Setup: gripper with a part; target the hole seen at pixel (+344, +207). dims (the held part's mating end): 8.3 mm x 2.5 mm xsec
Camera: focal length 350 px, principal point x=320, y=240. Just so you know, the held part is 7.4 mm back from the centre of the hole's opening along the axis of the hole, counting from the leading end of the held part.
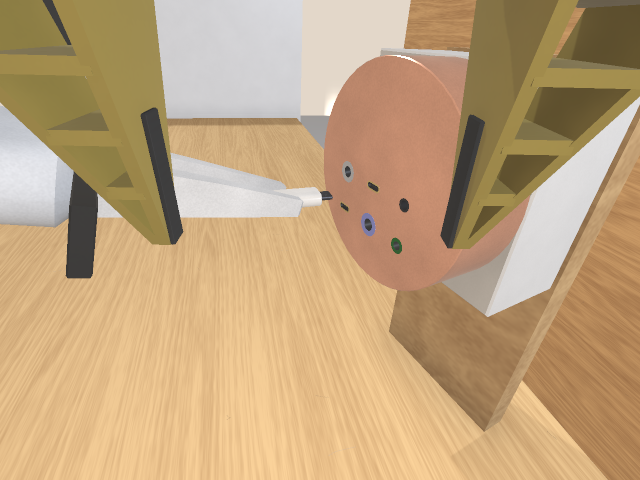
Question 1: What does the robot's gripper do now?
Tilt the part's back end 5 degrees down in the image and 9 degrees toward the camera, pivoting on its leading end. Move the part 7.8 mm down in the image. Then slide it straight in.

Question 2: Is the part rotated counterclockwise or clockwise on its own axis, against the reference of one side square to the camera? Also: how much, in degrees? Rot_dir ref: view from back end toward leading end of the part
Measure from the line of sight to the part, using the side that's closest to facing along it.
Can't tell exactly from this view: probably between 34 degrees clockwise and 3 degrees clockwise. I'd look again from closer, or from another side.
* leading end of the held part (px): x=330, y=195
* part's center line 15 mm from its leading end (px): x=303, y=197
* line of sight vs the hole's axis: 59 degrees
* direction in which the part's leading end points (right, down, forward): [0.95, -0.12, 0.29]
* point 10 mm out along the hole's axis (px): x=329, y=210
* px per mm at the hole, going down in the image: 1.8
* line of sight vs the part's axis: 71 degrees
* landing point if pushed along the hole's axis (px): x=341, y=193
